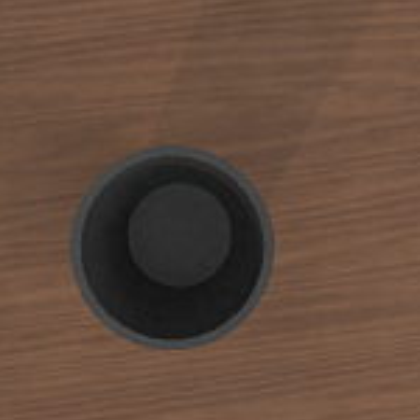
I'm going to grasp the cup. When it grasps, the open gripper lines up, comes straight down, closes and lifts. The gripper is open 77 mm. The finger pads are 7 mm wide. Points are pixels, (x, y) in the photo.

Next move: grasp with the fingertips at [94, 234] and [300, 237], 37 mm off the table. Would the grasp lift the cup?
No
